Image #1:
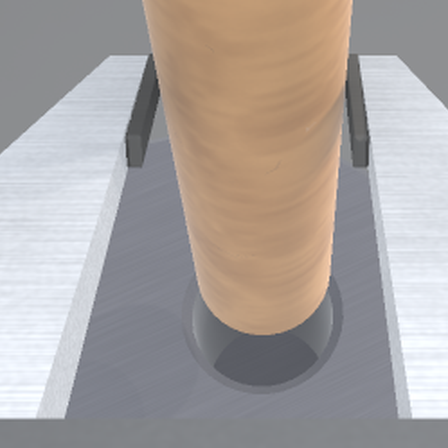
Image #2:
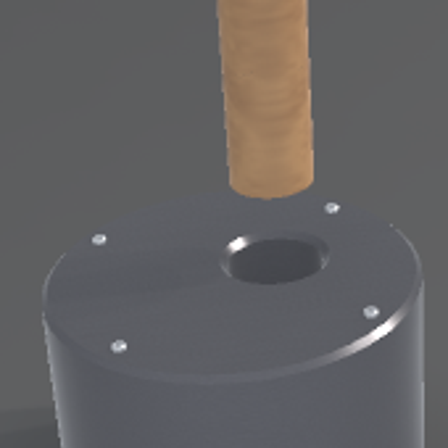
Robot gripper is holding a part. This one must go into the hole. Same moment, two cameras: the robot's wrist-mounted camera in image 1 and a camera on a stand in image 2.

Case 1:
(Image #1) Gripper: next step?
It's lined up and straight, so push it straight in.
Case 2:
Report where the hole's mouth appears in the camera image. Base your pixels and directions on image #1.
(262, 311)
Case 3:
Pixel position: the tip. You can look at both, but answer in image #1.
(263, 269)
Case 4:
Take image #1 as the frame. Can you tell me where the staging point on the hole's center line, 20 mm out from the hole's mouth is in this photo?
(259, 276)
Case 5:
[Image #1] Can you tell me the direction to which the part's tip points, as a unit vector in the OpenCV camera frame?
[0.00, 0.56, 0.83]
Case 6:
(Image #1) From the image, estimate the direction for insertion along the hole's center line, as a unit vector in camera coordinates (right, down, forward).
[0.00, 0.55, 0.83]
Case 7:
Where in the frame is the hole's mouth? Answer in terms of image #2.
(274, 256)
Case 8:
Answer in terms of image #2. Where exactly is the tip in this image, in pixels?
(271, 178)
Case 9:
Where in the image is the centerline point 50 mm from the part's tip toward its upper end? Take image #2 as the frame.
(262, 9)
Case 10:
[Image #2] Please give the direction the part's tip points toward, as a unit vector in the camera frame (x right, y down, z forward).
[0.10, 0.78, 0.62]
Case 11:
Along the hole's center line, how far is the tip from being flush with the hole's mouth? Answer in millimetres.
25.4 mm
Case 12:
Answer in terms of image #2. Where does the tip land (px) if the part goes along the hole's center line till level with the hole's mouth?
(276, 257)
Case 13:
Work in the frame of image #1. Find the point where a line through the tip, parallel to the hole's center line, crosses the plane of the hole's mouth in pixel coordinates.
(266, 315)
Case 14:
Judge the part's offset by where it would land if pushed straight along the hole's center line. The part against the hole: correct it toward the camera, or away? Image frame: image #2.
away
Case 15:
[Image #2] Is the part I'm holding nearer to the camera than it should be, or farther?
It's nearer than it should be.
